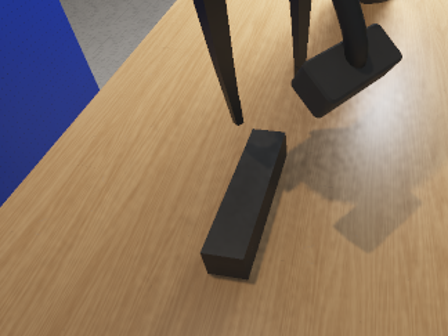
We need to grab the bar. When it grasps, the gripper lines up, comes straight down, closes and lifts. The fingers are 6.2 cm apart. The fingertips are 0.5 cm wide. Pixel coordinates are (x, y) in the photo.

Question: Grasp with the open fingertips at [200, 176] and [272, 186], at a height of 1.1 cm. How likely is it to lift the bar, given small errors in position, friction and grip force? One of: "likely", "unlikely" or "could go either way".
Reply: could go either way
